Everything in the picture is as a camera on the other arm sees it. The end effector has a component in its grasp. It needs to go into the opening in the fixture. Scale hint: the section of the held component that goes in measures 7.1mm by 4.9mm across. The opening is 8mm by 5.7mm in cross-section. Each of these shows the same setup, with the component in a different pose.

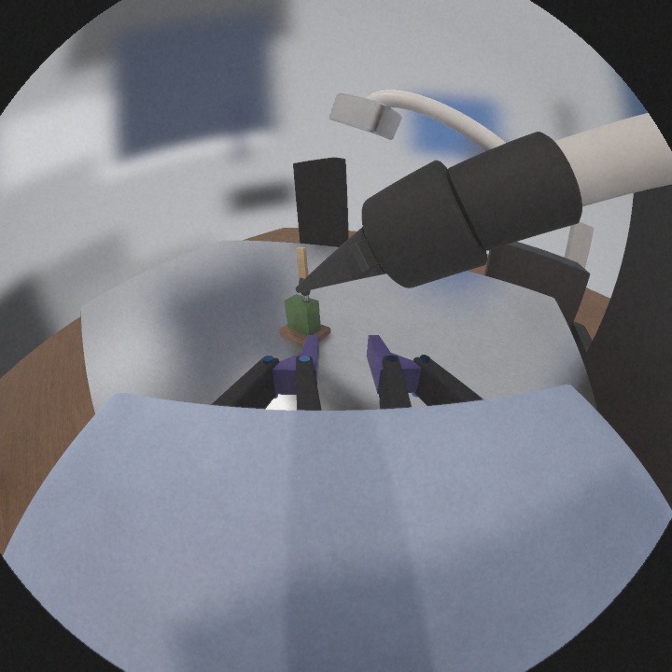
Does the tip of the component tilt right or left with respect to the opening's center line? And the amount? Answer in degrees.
0°
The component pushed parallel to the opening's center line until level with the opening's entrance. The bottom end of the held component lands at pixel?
(306, 300)
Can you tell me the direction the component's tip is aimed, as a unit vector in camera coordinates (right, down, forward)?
[0.06, 0.82, 0.56]

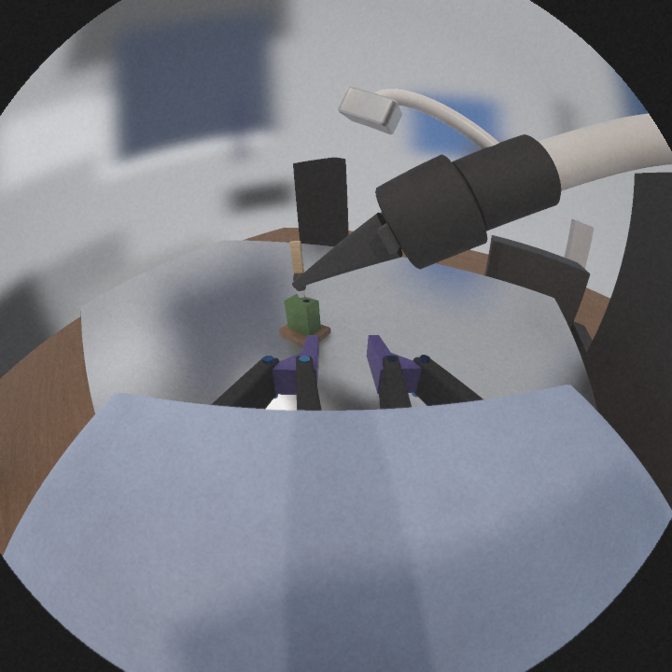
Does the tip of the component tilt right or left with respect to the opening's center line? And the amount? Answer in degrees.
1° right
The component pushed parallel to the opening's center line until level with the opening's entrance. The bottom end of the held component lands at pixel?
(302, 303)
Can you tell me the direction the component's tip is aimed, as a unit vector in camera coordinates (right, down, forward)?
[0.07, 0.82, 0.56]

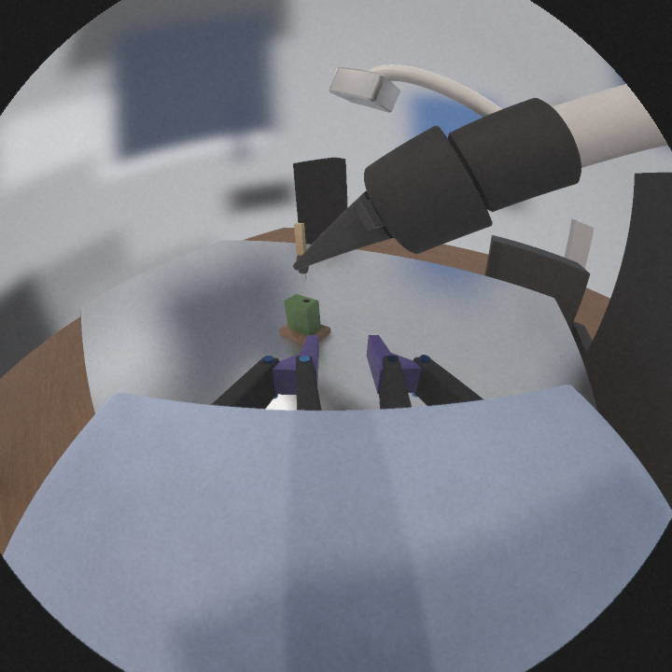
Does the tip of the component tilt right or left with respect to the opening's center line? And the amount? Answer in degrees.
0°
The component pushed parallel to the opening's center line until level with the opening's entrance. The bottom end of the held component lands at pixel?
(306, 300)
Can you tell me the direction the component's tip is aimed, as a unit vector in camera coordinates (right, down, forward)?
[0.05, 0.82, 0.57]

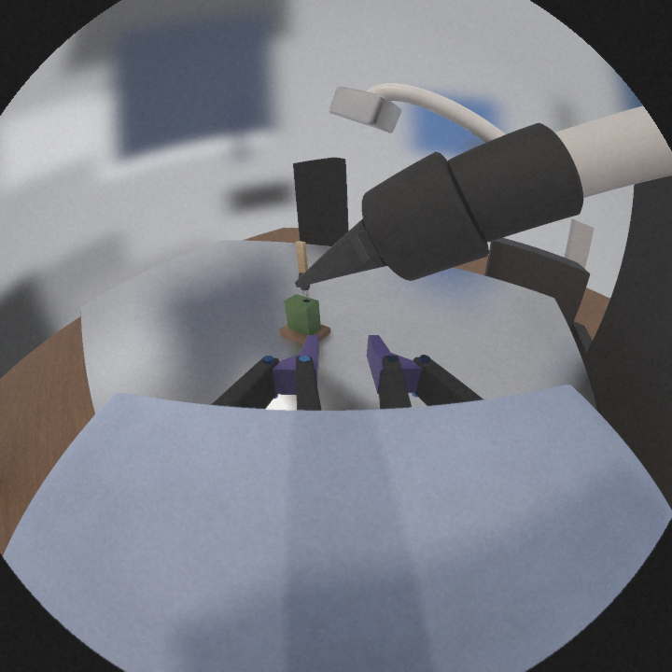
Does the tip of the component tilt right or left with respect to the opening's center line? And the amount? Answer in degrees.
0°
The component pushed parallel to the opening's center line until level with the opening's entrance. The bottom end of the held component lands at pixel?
(306, 300)
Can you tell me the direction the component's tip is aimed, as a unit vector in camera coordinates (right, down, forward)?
[0.06, 0.82, 0.56]

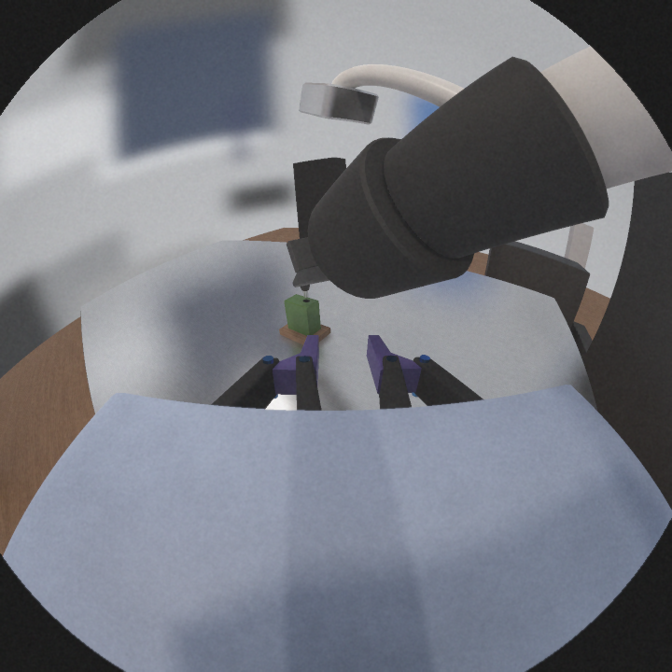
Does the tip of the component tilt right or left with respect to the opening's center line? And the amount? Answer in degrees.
0°
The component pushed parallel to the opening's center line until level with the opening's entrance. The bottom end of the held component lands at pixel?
(306, 300)
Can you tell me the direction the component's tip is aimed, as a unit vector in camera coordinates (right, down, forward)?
[0.06, 0.82, 0.56]

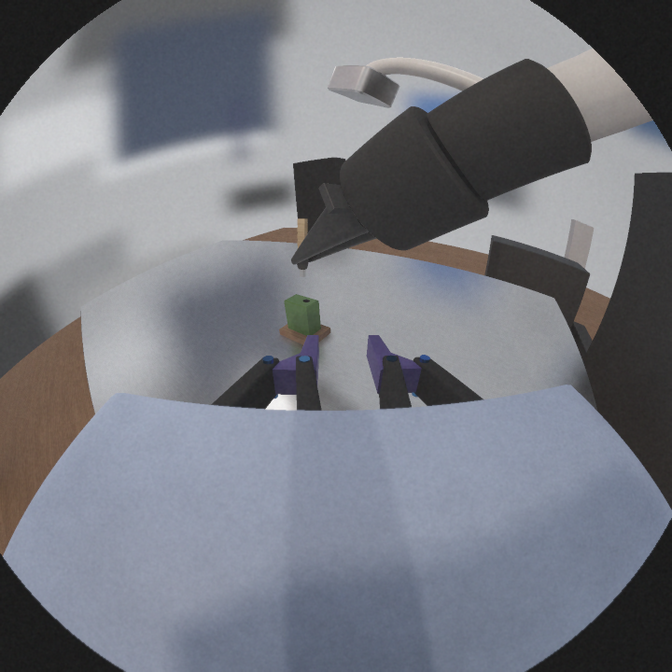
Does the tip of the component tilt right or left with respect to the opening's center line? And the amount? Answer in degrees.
5° left
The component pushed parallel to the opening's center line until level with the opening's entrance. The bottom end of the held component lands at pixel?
(305, 301)
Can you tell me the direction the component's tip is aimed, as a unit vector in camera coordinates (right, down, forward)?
[-0.02, 0.88, 0.48]

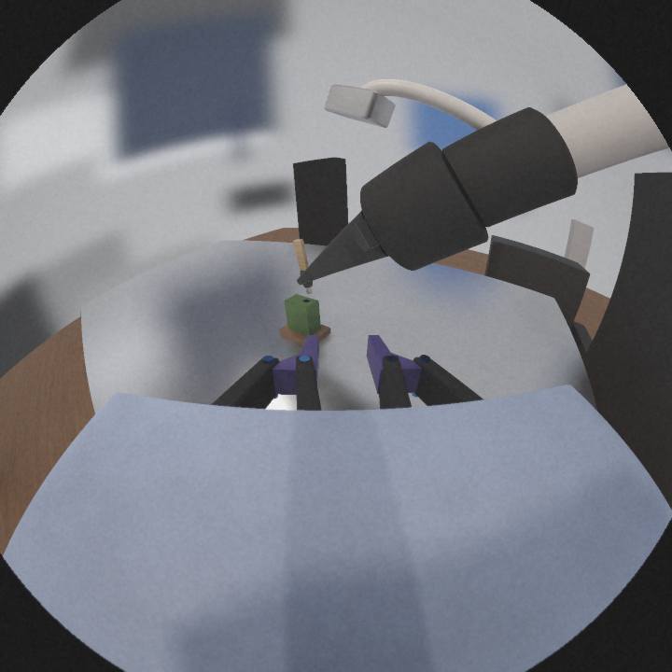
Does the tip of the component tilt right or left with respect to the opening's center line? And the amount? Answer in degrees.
6° right
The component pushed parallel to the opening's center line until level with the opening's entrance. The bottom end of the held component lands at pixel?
(310, 299)
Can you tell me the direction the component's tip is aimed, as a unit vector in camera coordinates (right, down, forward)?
[0.16, 0.81, 0.57]

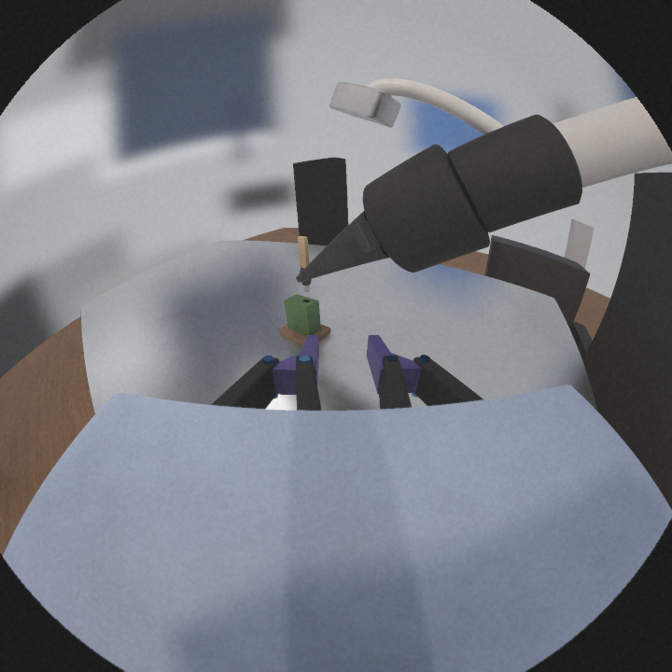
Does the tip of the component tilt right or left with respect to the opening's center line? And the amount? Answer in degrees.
1° left
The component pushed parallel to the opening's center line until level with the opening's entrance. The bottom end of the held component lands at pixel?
(307, 299)
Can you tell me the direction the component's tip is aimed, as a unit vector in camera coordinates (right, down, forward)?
[0.04, 0.81, 0.58]
